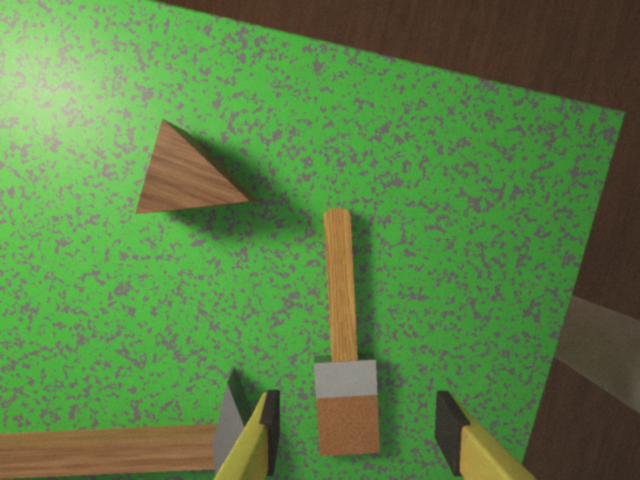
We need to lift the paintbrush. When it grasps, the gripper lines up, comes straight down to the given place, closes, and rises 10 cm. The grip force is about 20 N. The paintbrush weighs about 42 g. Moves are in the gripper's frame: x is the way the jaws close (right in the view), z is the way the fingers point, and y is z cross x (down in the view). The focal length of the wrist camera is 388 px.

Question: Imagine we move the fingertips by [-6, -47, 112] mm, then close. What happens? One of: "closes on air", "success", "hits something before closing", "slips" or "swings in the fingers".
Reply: success

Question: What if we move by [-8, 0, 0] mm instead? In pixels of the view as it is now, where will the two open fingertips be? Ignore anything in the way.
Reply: [260, 413] and [415, 414]

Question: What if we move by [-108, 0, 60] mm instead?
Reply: [104, 355] and [220, 356]

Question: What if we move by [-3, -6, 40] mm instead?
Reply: [282, 361] and [407, 362]

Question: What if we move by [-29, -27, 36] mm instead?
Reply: [229, 325] and [359, 326]
